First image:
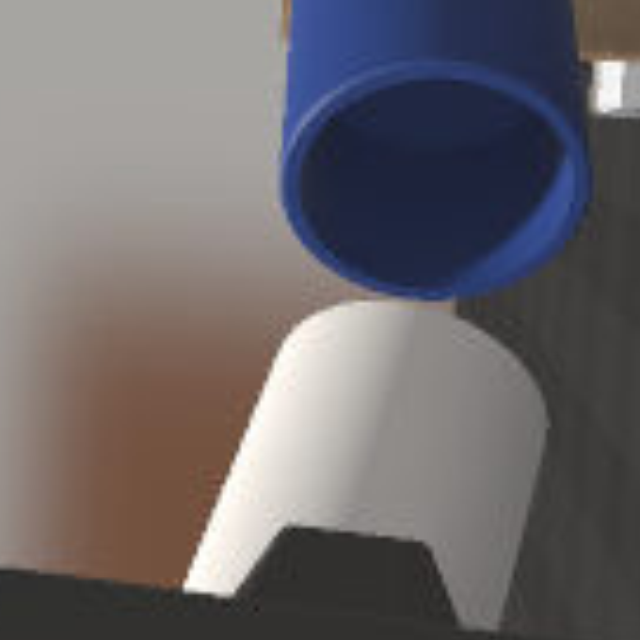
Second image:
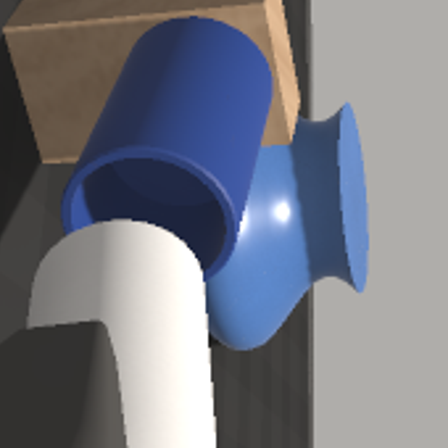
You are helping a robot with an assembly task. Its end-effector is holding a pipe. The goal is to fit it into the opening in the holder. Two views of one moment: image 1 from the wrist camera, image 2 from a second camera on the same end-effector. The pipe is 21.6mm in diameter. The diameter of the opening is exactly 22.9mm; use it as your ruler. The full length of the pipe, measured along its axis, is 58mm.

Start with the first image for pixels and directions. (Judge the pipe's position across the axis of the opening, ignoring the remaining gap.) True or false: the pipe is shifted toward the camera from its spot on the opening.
False
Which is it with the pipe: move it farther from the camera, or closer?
Move it closer to the camera, 4.5 mm.
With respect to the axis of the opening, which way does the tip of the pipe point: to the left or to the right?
right
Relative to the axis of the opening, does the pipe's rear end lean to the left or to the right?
left
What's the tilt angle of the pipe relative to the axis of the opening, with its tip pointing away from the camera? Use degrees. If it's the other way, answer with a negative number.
0
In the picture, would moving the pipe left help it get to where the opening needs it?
No
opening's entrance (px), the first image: (435, 188)
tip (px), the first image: (408, 404)
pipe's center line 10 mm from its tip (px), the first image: (377, 500)
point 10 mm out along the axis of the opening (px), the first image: (437, 268)
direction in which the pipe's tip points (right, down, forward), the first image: [0.29, -0.64, 0.71]
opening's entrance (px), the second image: (148, 223)
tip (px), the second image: (119, 292)
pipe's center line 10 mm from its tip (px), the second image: (117, 343)
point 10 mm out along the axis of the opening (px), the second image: (132, 268)
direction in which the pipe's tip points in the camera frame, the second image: [-0.15, -0.37, 0.92]
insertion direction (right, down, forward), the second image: [0.08, -0.43, 0.90]
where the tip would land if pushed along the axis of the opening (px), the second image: (154, 195)
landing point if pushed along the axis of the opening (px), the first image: (407, 229)
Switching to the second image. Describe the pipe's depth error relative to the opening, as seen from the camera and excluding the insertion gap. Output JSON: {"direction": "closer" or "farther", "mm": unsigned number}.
{"direction": "closer", "mm": 5.1}
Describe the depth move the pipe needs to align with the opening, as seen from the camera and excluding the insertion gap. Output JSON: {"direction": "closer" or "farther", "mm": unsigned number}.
{"direction": "farther", "mm": 5.1}
